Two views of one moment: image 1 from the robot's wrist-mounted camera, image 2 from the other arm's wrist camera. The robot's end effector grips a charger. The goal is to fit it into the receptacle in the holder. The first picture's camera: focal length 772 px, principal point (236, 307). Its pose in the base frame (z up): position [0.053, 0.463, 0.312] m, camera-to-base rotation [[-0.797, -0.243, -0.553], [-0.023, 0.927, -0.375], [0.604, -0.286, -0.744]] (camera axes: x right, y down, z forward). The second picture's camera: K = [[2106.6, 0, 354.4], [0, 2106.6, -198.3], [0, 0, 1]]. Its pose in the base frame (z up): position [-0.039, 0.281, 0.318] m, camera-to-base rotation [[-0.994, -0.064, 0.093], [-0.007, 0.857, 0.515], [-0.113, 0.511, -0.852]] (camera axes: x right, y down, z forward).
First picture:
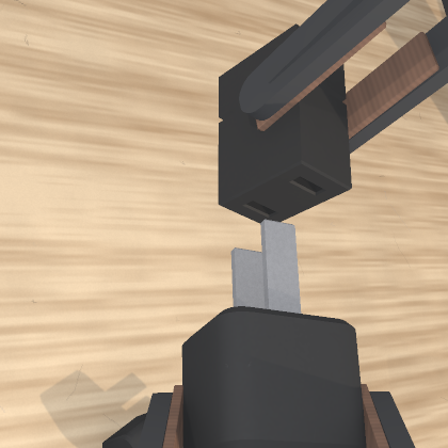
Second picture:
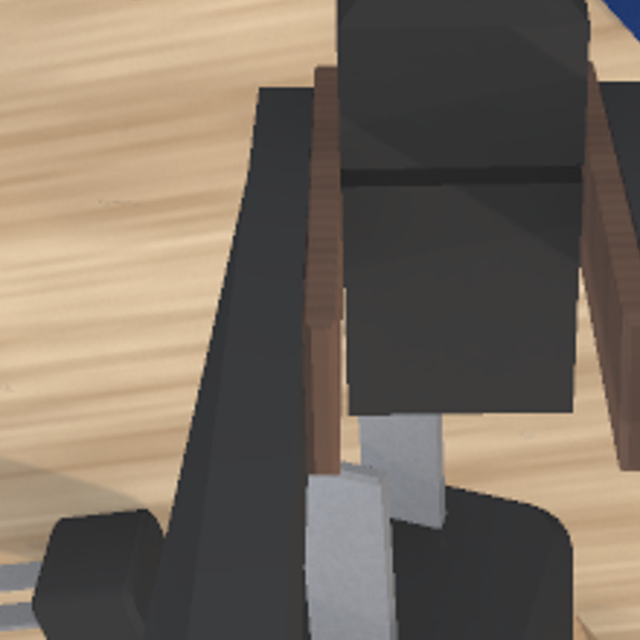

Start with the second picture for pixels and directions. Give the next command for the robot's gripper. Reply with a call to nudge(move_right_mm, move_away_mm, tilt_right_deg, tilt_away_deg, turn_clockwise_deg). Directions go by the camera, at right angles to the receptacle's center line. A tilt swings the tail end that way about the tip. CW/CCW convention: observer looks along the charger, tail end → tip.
nudge(6.0, -0.3, -2, 1, 19)

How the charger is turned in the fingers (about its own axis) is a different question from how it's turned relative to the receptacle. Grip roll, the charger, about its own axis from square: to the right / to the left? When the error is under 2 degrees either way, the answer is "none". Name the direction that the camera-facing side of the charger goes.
Right
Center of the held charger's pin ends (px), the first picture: (261, 237)
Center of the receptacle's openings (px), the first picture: (283, 198)
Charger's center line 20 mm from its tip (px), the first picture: (267, 337)
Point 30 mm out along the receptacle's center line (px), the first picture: (288, 341)
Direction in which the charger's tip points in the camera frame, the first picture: [-0.04, -0.93, 0.35]
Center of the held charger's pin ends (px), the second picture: (369, 401)
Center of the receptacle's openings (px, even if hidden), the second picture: (453, 295)
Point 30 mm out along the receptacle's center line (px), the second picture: (451, 585)
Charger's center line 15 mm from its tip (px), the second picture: (378, 544)
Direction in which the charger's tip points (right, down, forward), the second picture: [-0.05, -0.87, -0.49]
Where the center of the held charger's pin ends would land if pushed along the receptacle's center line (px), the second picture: (366, 293)
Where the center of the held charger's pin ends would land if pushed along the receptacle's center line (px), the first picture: (261, 188)

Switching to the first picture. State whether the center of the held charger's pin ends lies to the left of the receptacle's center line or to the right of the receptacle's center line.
Left
